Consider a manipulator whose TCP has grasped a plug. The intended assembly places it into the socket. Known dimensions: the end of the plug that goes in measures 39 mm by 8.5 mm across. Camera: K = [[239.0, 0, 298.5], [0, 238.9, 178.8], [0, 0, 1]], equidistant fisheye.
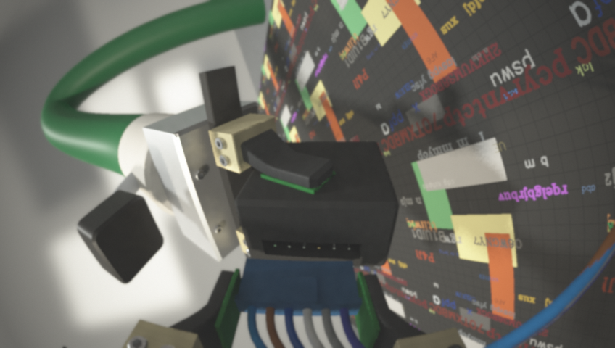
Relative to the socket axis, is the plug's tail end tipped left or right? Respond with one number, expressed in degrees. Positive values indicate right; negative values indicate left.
7
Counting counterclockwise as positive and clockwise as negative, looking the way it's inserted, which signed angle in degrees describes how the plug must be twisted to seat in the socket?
5°
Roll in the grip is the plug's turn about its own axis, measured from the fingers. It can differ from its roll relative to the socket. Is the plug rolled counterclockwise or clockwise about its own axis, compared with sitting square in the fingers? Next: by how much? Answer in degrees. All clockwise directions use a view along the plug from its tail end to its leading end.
0°
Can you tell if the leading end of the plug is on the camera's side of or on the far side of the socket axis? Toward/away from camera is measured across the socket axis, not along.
Far side
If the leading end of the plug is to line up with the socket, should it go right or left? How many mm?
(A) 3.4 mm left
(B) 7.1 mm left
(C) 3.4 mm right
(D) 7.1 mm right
C
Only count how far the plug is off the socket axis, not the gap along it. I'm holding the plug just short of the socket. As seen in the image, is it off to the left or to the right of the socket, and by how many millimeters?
To the left, 3.4 mm
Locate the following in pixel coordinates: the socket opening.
(311, 250)
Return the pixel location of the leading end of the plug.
(299, 267)
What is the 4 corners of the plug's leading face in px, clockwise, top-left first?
(246, 257), (352, 260), (348, 273), (249, 271)
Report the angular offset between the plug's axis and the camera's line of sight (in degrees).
52°
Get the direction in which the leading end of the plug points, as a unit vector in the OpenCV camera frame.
[0.02, -0.52, 0.85]
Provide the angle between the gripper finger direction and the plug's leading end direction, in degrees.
13°
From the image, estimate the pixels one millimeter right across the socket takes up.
2.5
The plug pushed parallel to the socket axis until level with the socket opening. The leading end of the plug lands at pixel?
(302, 250)
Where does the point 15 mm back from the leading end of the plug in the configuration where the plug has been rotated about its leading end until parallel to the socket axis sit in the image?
(292, 301)
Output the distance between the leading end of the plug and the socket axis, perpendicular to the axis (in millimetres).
3.6 mm
